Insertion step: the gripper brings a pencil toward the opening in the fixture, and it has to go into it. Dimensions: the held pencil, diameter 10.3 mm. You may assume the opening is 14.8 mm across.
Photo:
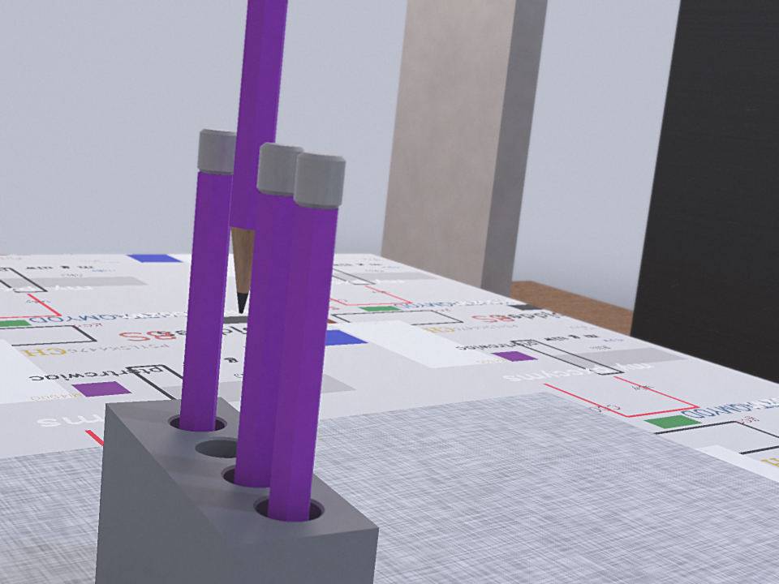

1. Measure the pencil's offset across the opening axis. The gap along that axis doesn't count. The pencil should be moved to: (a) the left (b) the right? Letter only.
a
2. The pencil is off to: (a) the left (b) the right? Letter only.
b
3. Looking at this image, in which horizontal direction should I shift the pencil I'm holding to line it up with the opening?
To the left.
